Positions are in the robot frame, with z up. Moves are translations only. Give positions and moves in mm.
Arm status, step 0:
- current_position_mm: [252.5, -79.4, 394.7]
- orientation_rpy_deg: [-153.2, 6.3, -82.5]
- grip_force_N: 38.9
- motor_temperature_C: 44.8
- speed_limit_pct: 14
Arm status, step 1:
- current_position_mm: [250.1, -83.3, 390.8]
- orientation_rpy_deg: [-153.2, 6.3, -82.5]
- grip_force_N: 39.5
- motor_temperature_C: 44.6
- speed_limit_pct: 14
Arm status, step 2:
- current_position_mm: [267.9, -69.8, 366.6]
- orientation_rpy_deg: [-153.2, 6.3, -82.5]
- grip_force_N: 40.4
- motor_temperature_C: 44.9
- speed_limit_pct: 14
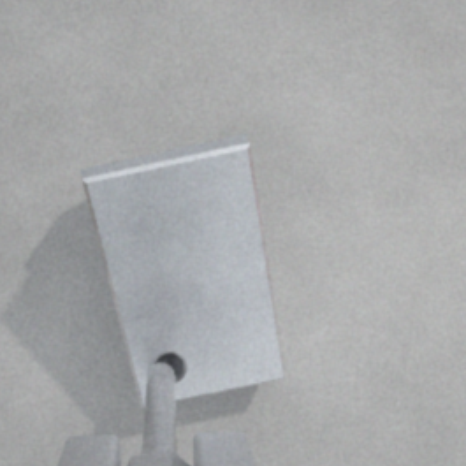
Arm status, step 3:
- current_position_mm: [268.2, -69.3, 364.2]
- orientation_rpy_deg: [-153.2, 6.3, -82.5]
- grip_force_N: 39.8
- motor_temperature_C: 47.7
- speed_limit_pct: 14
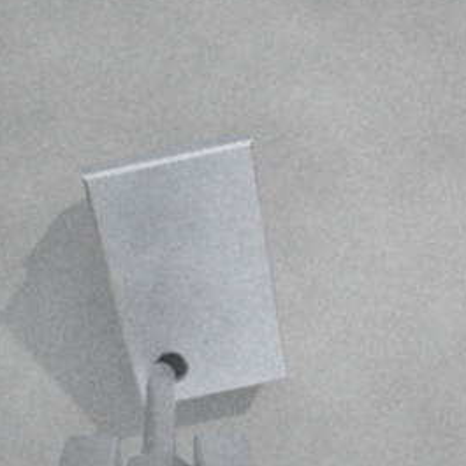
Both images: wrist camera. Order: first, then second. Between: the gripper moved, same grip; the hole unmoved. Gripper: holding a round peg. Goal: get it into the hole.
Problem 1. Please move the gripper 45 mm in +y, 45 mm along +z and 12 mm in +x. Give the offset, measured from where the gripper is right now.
[12.0, 45.0, 45.0]
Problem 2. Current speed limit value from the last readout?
14%
